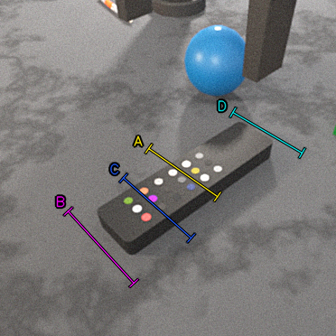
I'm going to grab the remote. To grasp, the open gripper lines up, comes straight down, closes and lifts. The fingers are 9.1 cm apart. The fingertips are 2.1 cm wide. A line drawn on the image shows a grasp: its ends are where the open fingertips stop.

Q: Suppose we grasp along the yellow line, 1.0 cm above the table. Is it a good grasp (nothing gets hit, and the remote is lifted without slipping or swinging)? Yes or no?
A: Yes
